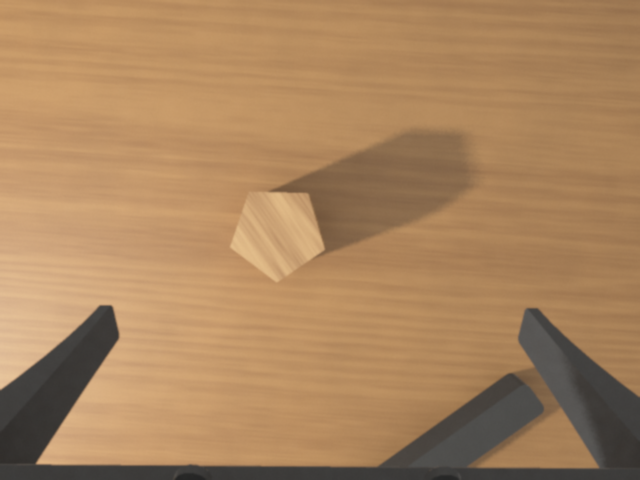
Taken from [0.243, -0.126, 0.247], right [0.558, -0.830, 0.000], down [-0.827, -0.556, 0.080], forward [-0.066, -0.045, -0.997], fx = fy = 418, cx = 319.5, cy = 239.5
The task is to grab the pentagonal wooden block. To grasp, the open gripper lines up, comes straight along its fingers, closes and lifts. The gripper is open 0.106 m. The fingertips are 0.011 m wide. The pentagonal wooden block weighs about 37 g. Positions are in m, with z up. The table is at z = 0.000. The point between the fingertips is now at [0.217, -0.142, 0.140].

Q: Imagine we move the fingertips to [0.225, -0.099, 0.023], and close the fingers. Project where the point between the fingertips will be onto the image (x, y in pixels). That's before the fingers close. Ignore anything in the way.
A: [260, 206]

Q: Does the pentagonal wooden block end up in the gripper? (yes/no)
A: yes
